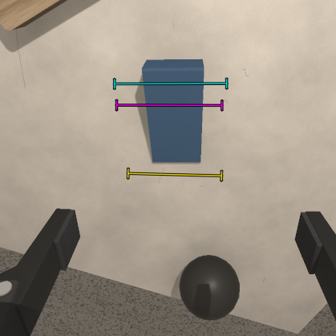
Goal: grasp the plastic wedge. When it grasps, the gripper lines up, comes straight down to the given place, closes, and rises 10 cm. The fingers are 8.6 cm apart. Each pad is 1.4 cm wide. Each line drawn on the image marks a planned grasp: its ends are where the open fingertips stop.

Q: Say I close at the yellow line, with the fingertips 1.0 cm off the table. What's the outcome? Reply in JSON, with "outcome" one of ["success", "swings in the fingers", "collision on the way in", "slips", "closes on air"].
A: {"outcome": "closes on air"}
